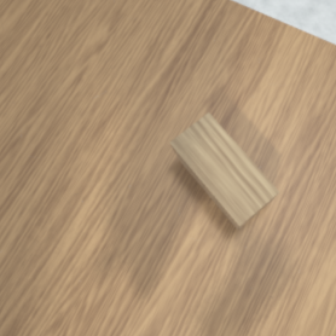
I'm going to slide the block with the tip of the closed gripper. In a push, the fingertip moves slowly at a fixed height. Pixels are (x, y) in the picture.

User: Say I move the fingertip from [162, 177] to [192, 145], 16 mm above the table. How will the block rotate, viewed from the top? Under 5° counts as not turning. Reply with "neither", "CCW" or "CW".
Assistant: CW
